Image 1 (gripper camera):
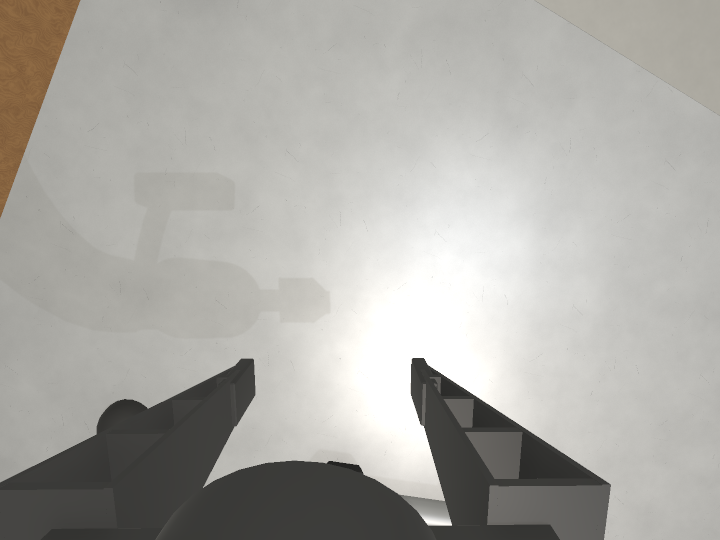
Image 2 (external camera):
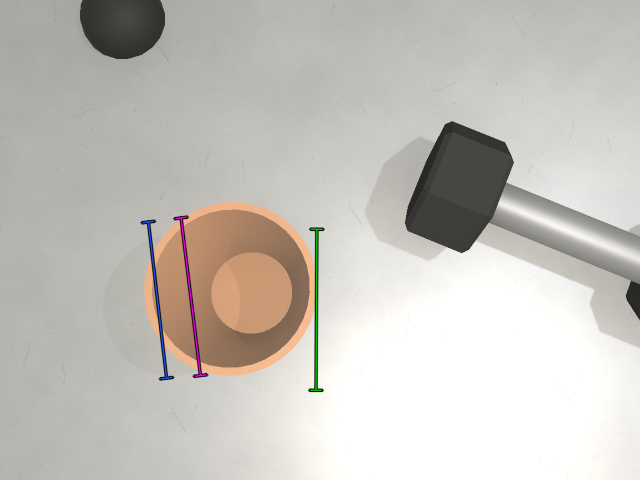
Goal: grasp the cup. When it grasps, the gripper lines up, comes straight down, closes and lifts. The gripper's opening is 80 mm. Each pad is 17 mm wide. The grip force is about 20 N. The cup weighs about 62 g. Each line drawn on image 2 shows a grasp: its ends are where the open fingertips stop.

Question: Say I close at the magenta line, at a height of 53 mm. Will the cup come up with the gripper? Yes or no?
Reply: Yes

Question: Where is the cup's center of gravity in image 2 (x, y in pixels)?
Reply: (243, 290)
